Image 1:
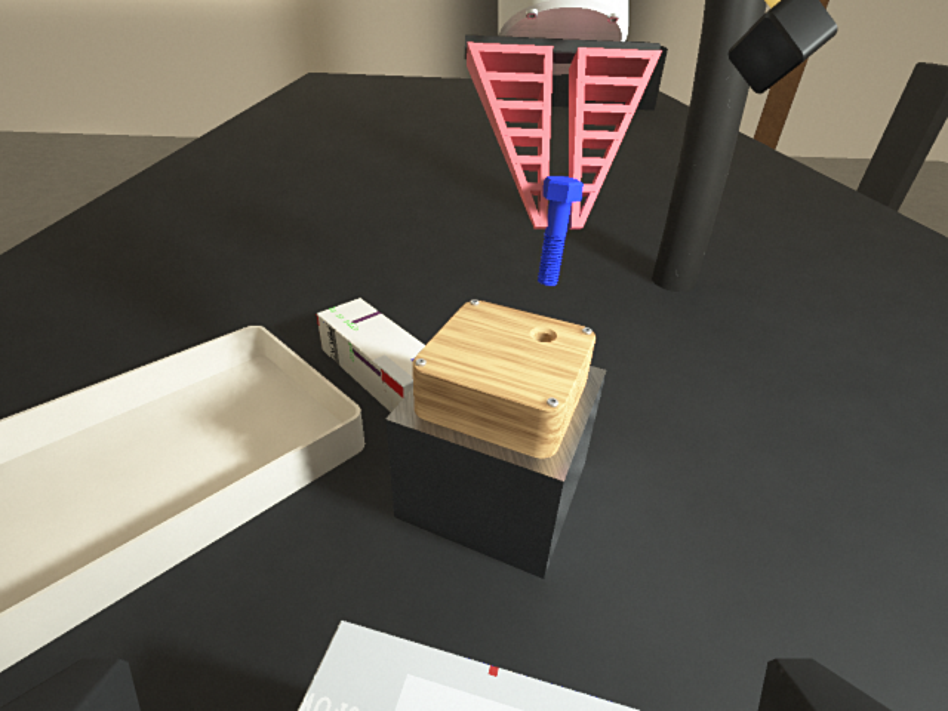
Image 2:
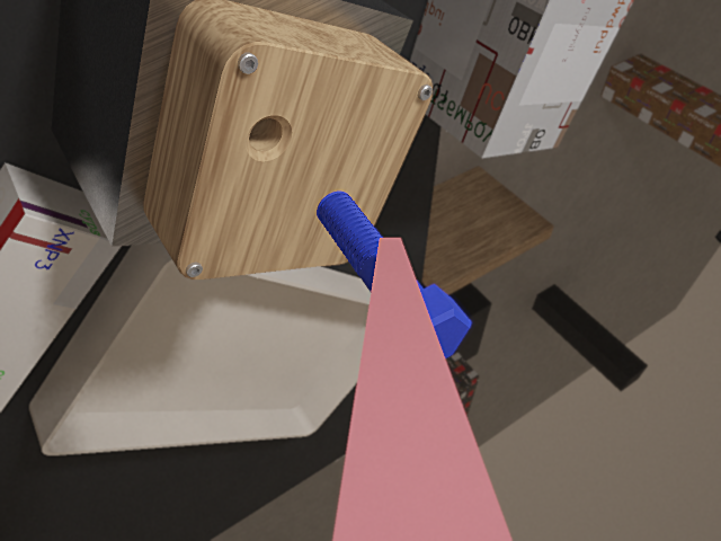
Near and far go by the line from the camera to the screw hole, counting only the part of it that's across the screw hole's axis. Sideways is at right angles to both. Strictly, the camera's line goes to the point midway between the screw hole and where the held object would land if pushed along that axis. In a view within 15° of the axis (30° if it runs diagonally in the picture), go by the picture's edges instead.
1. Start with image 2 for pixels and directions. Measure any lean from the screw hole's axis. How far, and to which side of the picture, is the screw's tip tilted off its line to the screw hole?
4° to the right

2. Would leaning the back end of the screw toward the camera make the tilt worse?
Yes

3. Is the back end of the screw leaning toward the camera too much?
Yes

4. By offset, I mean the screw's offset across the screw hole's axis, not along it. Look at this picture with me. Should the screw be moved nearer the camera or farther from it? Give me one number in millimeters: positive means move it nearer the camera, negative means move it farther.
+2.4 mm
